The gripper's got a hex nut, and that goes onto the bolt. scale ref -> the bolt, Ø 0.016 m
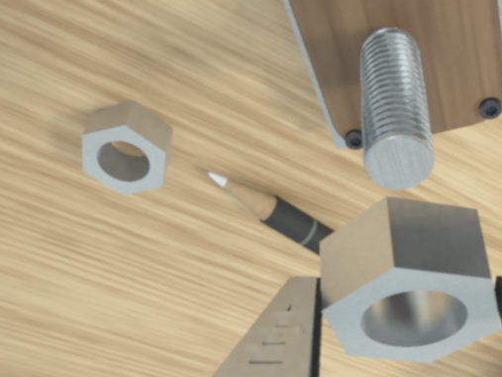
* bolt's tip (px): (399, 164)
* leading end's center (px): (405, 251)

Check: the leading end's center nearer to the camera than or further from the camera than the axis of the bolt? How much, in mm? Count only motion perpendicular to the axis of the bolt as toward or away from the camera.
12.3 mm nearer

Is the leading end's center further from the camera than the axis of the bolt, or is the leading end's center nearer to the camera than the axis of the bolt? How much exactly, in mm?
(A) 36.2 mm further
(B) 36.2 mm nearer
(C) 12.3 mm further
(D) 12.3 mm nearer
D

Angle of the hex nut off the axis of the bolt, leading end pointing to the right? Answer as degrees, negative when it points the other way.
-2

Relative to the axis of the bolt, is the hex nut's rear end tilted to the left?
no
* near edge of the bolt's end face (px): (396, 138)

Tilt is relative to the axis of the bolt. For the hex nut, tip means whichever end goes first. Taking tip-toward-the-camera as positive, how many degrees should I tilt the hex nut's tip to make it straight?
-6 degrees
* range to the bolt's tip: 14.8 cm
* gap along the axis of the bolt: 37.8 mm
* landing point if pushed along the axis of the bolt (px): (394, 118)
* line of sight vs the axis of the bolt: 39°
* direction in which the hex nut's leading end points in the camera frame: [-0.04, -0.81, 0.59]
